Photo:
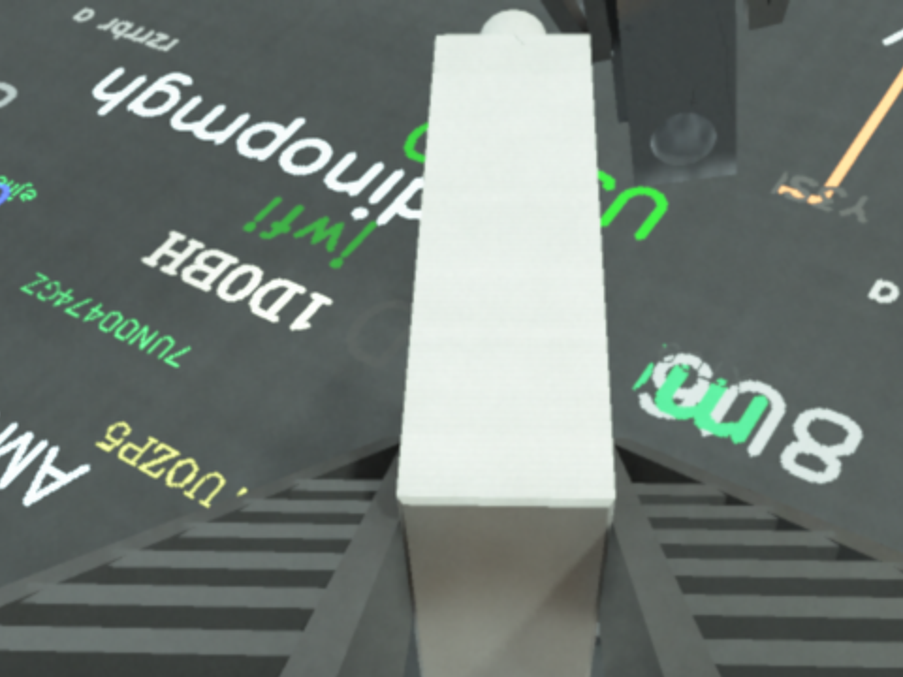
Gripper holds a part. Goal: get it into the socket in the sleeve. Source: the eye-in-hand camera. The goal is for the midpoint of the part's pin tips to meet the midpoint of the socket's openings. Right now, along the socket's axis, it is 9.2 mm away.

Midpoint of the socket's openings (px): (678, 51)
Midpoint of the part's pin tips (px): (512, 136)
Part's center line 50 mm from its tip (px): (507, 491)
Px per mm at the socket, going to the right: 8.8
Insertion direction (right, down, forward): [0.03, -0.80, 0.60]
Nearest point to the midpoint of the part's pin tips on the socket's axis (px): (685, 99)
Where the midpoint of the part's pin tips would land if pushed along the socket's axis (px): (512, 87)
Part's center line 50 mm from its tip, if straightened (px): (509, 491)
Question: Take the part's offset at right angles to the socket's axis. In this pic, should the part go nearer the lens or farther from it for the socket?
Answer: Nearer
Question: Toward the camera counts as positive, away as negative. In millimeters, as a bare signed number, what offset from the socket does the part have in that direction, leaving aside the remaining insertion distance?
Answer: -2.5
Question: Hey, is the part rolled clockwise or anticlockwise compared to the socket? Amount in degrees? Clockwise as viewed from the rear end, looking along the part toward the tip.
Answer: Clockwise, 9.6°
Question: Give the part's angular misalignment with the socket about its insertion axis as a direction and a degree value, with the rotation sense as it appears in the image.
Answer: clockwise 9.6 deg
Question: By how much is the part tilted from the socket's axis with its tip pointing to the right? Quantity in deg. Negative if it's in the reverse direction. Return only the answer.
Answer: 0.2
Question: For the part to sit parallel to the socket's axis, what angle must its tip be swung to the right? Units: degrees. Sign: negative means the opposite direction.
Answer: -0.2
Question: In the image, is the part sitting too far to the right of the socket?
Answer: No
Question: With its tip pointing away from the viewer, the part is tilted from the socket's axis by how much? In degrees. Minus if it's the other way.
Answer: 0.0
